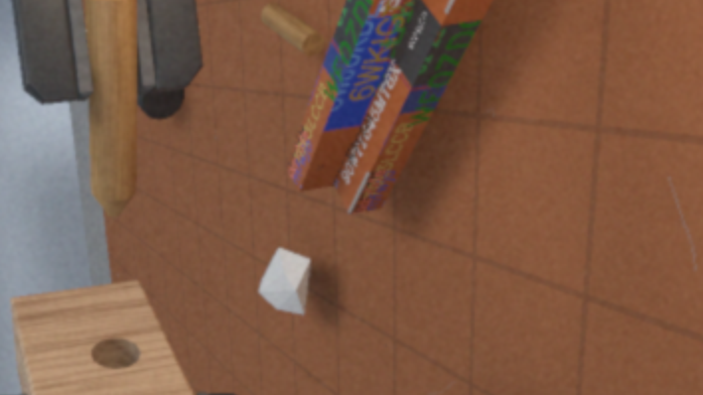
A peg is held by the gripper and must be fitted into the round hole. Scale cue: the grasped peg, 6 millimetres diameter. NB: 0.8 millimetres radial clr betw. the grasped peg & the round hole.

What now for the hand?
It's lined up and straight, so guide it straight in.
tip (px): [114, 214]
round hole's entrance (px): [115, 353]
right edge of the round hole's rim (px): [140, 352]
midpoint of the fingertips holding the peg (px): [114, 94]
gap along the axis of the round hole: 24 mm
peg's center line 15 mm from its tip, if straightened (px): [112, 107]
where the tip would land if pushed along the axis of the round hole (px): [115, 353]
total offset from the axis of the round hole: 0 mm
